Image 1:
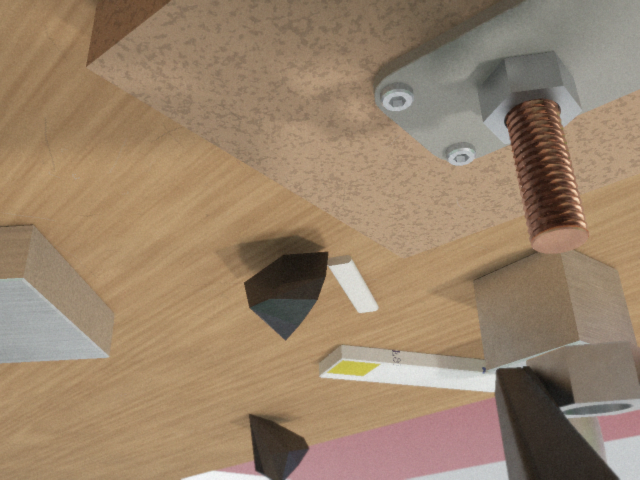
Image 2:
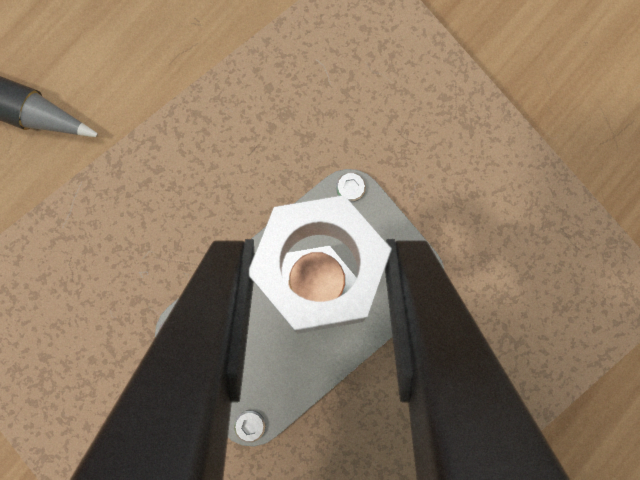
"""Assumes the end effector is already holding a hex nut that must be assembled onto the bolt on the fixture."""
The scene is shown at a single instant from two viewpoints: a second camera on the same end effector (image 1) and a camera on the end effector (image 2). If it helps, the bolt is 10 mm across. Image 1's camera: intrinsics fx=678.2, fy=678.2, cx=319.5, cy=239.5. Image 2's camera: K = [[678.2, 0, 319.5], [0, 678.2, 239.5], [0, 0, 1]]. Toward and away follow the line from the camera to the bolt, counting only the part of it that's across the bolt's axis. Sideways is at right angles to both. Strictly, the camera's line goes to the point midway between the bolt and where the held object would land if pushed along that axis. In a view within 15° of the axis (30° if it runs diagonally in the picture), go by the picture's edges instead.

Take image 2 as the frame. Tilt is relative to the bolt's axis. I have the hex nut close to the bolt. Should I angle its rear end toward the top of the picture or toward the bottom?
Bottom

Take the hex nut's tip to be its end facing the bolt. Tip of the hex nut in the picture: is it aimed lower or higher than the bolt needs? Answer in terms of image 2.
lower

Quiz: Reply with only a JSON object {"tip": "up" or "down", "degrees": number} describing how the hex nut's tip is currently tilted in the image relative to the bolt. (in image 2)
{"tip": "down", "degrees": 5}
